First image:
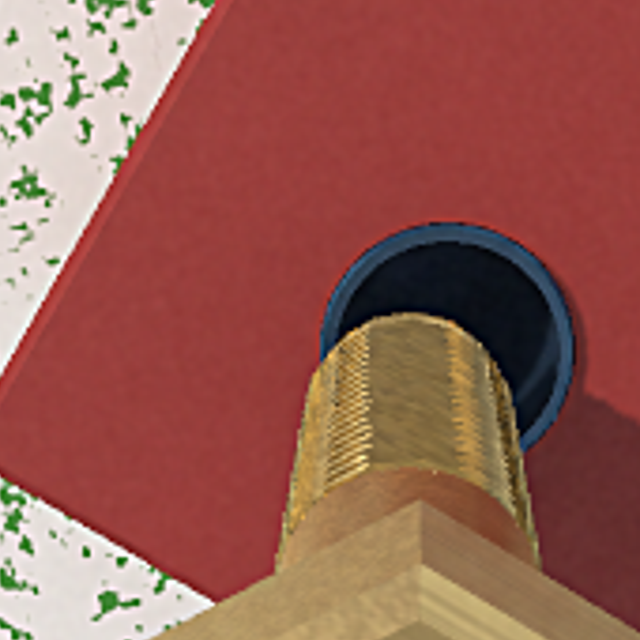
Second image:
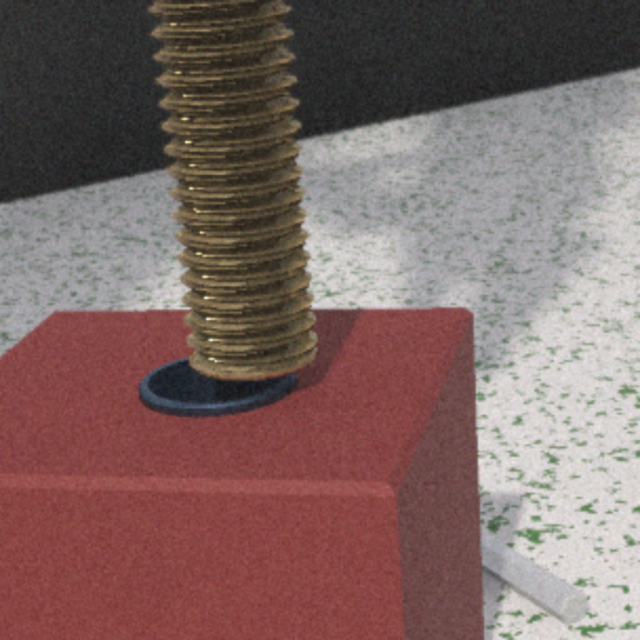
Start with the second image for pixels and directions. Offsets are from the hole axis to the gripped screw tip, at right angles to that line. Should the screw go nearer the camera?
No

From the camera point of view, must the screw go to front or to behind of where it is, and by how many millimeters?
To behind, 2.3 mm

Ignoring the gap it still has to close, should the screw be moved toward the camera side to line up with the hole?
No

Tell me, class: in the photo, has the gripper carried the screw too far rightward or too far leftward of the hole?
It has carried it too far rightward.
